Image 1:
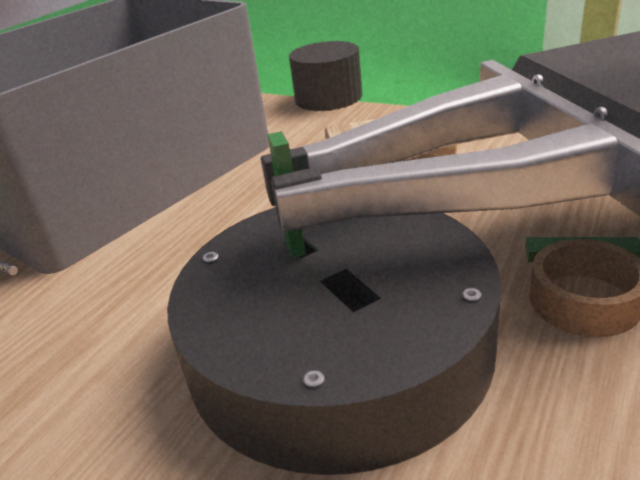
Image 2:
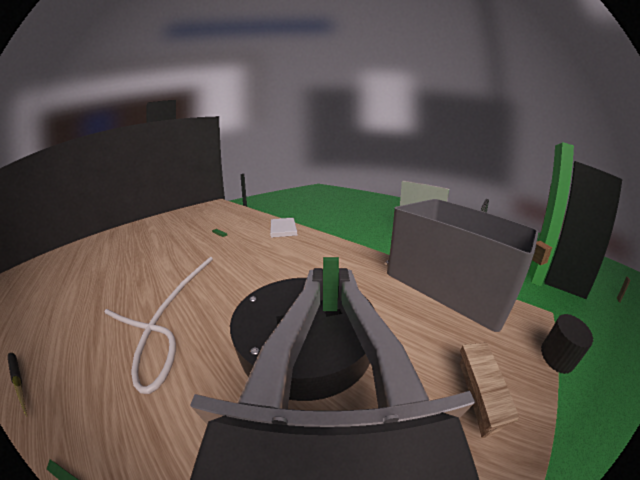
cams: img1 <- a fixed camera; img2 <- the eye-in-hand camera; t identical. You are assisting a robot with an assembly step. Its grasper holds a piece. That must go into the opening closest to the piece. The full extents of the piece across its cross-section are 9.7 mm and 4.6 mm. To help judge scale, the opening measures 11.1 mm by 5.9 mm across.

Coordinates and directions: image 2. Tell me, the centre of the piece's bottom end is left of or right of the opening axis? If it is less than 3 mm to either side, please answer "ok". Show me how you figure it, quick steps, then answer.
Tip at (330, 308), opening at (333, 312)
Gap along the axis ≈ 1.2 mm
Pushed straight in, it lands at (330, 310)
Its miss has a component of 3.3 px left
Scale that way ≈ 1.44 px/mm
Offset = 3.3 / 1.44 = 2.3 mm
Answer: ok

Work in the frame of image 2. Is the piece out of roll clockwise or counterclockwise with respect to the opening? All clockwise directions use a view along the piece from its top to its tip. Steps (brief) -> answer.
Across its tip, its midline runs from (323, 308) to (337, 308)
Matched to the opening, that would run from (323, 310) to (336, 307)
So it's rolled about 16° clockwise
Answer: clockwise

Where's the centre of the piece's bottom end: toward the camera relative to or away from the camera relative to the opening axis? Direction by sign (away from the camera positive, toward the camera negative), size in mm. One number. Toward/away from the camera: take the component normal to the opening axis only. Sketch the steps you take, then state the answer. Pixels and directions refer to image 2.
Image 2: tip at (330, 308), opening at (333, 312)
Image 1: tip at (295, 248), opening at (300, 246)
Let g be the gap along the axis, d the offset away from image 2's camera, and s the offset to the right in image 2
s ≈ -2.3 mm
In image 2 it looks 2.2 mm out along the axis: 0.76 g + 0.65 d + 0.01 s = 2.2
In image 1 it looks -1.7 mm across the axis (right is positive): -0.99 d - 0.12 s = -1.7
Solving: g = 1.2 mm, d = 2.0 mm
Answer: 2.0
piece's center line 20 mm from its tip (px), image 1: (287, 196)
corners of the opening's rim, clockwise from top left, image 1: (285, 242), (300, 236), (316, 250), (301, 257)
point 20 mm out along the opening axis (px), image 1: (292, 194)
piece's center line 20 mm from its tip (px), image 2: (330, 285)
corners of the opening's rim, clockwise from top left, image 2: (324, 310), (339, 308), (342, 313), (326, 316)
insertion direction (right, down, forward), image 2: [0.01, 0.92, 0.38]
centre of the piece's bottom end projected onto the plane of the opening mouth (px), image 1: (296, 251)
